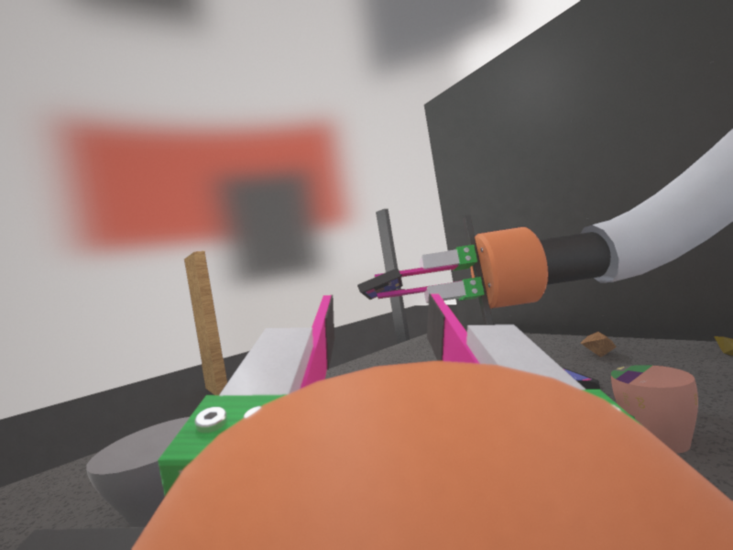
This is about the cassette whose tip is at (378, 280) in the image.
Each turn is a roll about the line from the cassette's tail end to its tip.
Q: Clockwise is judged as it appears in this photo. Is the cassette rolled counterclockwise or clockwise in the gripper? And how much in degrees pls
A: 14 deg counterclockwise
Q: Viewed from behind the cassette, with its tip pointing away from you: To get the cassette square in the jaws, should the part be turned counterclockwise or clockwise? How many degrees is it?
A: 14 deg counterclockwise
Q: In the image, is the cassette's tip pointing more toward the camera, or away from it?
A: toward
